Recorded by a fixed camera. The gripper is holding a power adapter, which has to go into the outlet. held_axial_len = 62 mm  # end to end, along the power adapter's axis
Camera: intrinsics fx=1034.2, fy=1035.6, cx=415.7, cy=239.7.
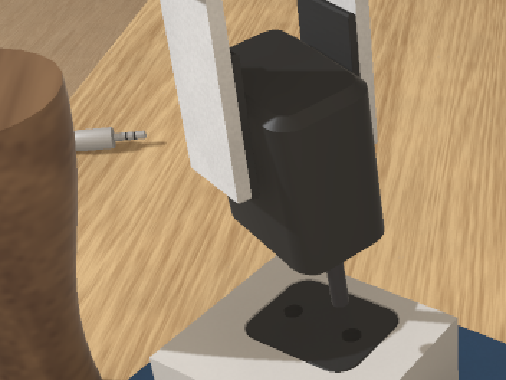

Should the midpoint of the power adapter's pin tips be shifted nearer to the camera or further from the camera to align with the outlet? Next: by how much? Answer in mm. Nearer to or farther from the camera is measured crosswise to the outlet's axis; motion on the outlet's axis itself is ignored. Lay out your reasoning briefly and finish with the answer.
Tip at (318, 283), outlet at (322, 322)
Gap along the axis ≈ 14.3 mm
Pushed straight in, it lands at (323, 326)
Its miss has a component of 4.1 px nearer to the camera
Scale that way ≈ 2.46 px/mm
Offset = 4.1 / 2.46 = 1.7 mm
So: further, 1.7 mm
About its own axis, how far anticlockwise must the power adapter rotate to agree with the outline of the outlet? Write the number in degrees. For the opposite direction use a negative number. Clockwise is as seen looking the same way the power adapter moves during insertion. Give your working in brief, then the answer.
Across its tip, its midline runs from (311, 287) to (324, 279)
Matched to the outlet, that would run from (313, 288) to (323, 278)
So it's rolled about 18° clockwise
So: 18
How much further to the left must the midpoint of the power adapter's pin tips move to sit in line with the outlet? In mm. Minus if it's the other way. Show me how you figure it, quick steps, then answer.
Tip at (318, 283), outlet at (322, 322)
Gap along the axis ≈ 14.3 mm
Pushed straight in, it lands at (323, 326)
Its miss has a component of 0.7 px to the right
Scale that way ≈ 3.87 px/mm
Offset = 0.7 / 3.87 = 0.2 mm
So: 0.2
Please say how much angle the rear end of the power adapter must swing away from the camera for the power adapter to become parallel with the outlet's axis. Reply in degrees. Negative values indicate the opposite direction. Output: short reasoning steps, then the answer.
If it were straight, the power adapter would be seen about 53° from end-on
It's seen about 47° from end-on
Its rear end leans 53 - 47 = 6° nearer to the camera, so its tip points further from the camera
So: 6
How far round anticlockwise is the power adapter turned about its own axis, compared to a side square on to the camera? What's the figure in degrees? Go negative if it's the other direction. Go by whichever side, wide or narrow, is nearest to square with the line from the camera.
29
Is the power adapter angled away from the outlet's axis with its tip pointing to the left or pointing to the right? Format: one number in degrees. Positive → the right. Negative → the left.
3
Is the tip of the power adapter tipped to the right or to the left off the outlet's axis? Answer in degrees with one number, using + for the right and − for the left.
3
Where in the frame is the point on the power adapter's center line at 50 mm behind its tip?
(288, 119)
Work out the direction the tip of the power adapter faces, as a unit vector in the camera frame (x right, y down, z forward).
[0.07, 0.75, 0.66]
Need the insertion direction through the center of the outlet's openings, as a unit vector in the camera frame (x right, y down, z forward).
[0.03, 0.82, 0.58]
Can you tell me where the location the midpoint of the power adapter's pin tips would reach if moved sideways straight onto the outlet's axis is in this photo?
(317, 279)
